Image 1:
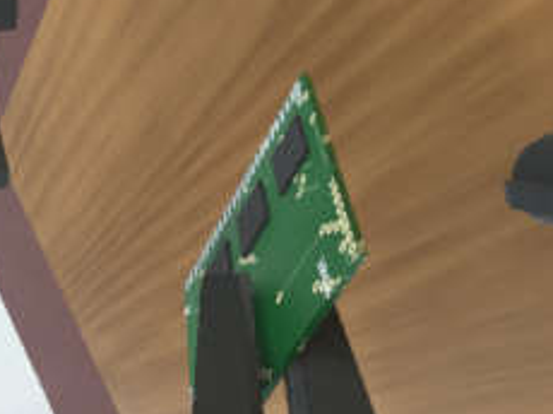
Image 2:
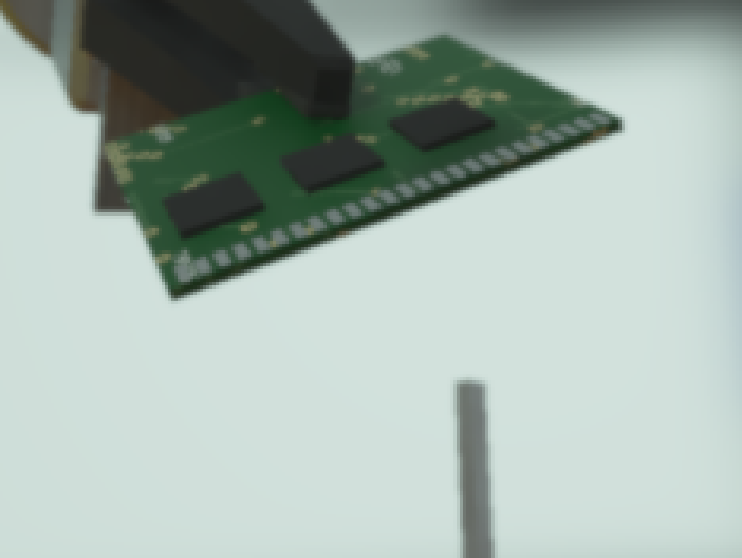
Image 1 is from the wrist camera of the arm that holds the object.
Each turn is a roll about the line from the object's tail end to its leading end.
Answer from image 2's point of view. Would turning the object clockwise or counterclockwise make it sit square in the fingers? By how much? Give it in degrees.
Clockwise, 23.2°
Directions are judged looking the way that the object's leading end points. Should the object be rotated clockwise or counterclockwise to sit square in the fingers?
Counterclockwise
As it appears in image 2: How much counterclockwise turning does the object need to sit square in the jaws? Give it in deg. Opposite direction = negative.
-23.2
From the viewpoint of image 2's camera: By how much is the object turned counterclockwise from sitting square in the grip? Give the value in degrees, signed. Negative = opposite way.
+23.2
